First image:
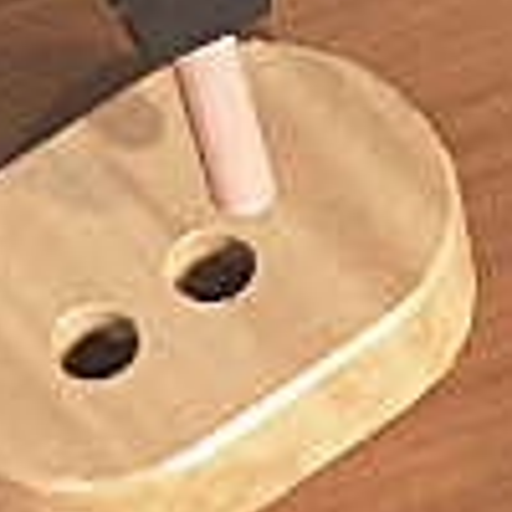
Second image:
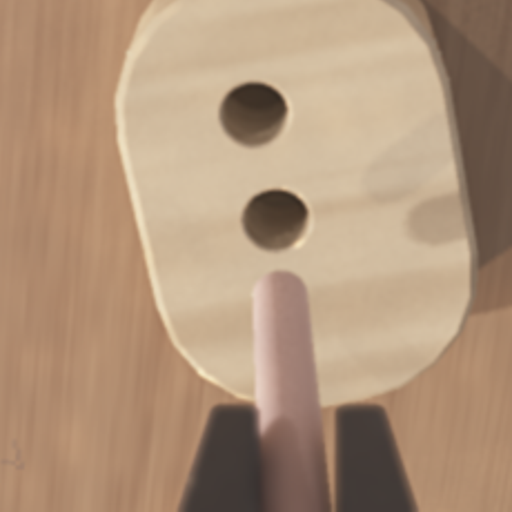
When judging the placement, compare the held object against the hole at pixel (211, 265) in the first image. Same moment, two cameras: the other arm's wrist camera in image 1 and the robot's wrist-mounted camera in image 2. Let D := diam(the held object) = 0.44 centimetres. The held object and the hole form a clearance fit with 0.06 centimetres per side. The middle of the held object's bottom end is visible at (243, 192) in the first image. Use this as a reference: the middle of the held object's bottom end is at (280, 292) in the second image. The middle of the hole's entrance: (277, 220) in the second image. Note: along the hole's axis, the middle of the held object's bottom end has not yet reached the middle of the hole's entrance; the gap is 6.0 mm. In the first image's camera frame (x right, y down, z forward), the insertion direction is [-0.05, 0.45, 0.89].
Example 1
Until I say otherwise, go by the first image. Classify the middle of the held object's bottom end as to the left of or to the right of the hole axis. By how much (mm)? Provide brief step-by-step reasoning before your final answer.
Tip at (243, 192), hole at (211, 265)
Gap along the axis ≈ 6.0 mm
Pushed straight in, it lands at (255, 240)
Its miss has a component of 49.0 px to the right
Scale that way ≈ 14.83 px/mm
Offset = 49.0 / 14.83 = 3.3 mm
=> Right, 3.3 mm
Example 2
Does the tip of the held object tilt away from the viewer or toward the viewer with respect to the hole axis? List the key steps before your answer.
Tip at (243, 192)
10 mm back along its center line: (218, 103)
If it were straight, that would be at (221, 108)
The difference has a component of 5.7 px away from the viewer
At about 12.6 px/mm, that's 5.7 / 12.6 = 0.5 mm
Its back end leans asin(0.5 / 10) = 3° that way, so its tip points toward the viewer
=> Toward
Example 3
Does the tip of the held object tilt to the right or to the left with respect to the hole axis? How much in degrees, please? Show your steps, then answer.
Tip at (243, 192)
10 mm back along its center line: (218, 103)
If it were straight, that would be at (221, 108)
The difference has a component of 2.3 px to the left
At about 15.45 px/mm, that's 2.3 / 15.45 = 0.1 mm
Its back end leans asin(0.1 / 10) = 1° that way, so its tip points to the right
=> Right, 1 degree
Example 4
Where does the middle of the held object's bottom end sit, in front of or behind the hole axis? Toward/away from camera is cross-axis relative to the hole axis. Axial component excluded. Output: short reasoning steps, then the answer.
The first image: tip at (243, 192), hole at (211, 265)
The second image: tip at (280, 292), hole at (277, 220)
Let g be the gap along the axis, d the offset away from the first image's camera, and s the offset to the right in the first image
s ≈ 3.3 mm
In the first image it looks 4.2 mm out along the axis: 0.55 g + 0.83 d - 0.01 s = 4.2
In the second image it looks 0.5 mm across the axis (right is positive): 0.98 d - 0.19 s = 0.5
Solving: g = 6.0 mm, d = 1.2 mm
=> Behind
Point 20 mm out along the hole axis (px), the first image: (165, 99)
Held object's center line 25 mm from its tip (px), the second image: (294, 487)
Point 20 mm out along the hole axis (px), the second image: (272, 346)
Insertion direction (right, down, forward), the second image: [0.00, -0.26, 0.97]
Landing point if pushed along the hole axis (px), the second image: (281, 258)
